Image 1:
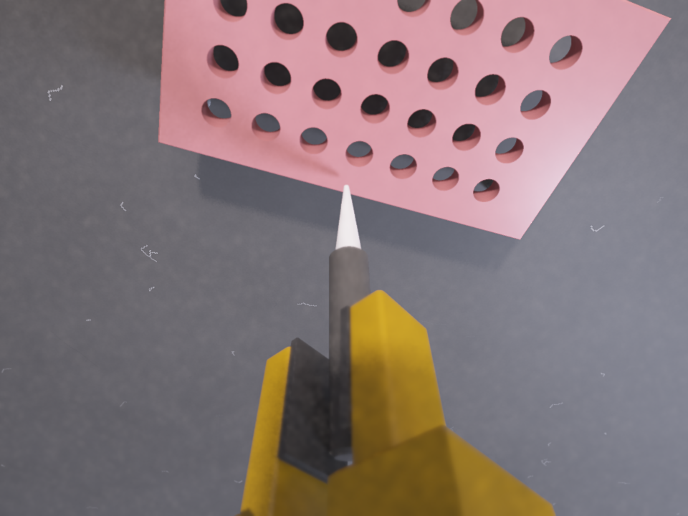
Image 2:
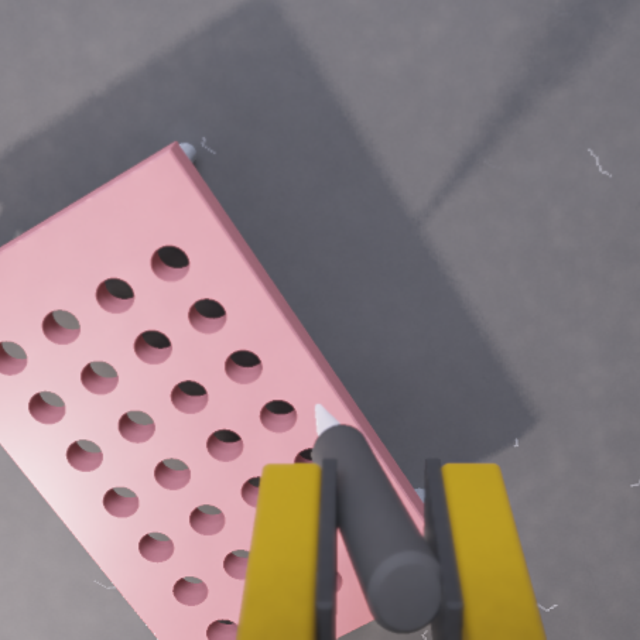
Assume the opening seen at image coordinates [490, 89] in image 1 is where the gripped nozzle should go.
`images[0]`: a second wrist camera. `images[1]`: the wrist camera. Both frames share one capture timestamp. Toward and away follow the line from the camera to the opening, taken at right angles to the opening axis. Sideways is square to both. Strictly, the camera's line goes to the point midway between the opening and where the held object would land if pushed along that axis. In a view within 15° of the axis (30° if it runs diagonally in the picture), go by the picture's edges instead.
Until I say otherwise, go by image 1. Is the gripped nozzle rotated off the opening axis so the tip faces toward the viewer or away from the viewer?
toward
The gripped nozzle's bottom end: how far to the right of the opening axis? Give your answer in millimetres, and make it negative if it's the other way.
-43.2
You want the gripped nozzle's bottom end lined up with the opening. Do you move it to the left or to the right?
right
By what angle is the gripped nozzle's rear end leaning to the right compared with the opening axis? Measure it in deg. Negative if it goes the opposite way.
-5
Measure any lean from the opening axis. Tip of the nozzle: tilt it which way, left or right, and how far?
5° to the left
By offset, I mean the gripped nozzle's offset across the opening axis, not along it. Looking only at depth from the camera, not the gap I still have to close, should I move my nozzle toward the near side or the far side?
Toward the near side.
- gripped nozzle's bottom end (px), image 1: [346, 186]
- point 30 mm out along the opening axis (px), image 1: [530, 137]
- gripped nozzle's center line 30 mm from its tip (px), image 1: [349, 276]
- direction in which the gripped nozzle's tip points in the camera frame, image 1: [-0.02, -0.83, 0.56]
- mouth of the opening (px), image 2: [99, 377]
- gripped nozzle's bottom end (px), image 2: [318, 407]
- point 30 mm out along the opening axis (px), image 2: [49, 471]
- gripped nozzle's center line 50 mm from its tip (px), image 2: [371, 518]
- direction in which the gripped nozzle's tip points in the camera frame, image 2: [-0.19, 0.00, 0.98]
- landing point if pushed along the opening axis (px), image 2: [319, 398]
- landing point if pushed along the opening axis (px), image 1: [346, 181]
